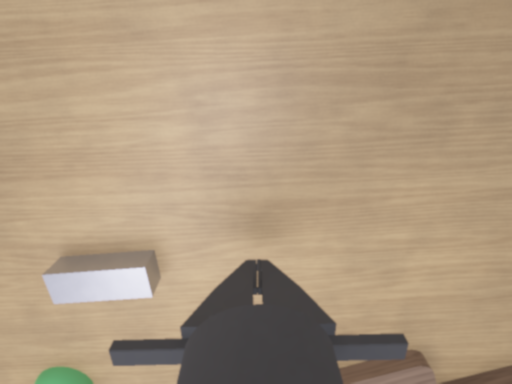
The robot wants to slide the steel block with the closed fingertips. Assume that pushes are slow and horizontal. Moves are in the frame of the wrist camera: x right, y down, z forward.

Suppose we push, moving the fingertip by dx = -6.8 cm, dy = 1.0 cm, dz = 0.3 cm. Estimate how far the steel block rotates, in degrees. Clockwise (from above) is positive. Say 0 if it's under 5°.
0

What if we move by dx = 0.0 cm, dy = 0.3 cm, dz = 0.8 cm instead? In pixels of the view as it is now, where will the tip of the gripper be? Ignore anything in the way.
(256, 264)

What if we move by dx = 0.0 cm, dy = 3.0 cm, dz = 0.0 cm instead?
(256, 311)

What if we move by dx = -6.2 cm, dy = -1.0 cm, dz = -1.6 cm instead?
(146, 251)

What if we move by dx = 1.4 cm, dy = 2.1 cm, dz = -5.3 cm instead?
(288, 339)
